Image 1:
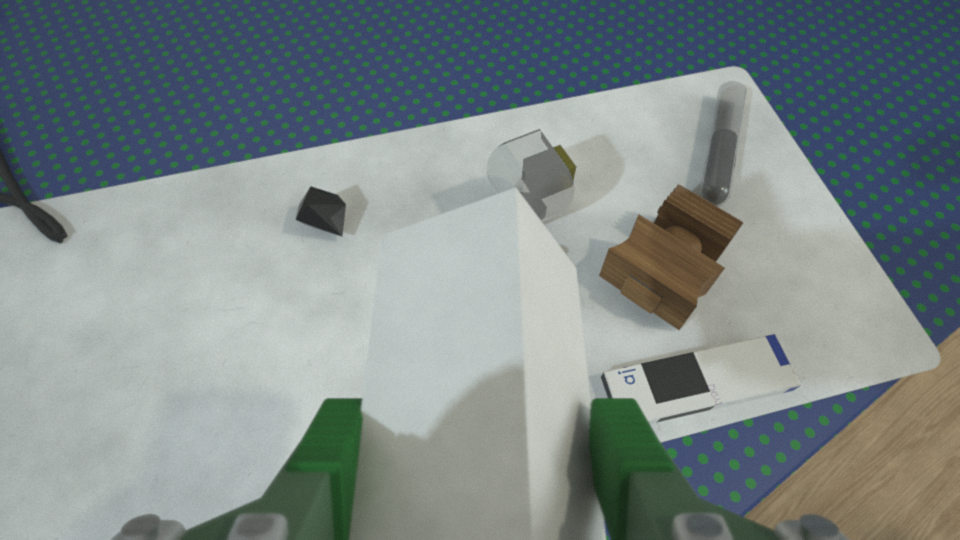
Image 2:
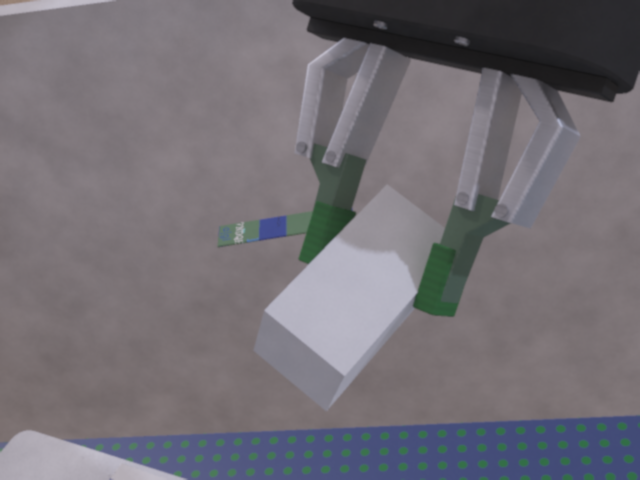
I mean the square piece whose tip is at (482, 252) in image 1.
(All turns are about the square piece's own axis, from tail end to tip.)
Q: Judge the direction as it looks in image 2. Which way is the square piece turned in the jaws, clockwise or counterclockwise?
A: Clockwise
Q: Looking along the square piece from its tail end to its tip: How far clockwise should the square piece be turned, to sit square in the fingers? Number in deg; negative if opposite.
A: +29
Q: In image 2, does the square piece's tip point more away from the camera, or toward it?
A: Toward
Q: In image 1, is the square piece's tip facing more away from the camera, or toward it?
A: Away
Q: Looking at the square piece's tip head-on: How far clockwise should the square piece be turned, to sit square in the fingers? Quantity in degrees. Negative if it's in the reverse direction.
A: -29
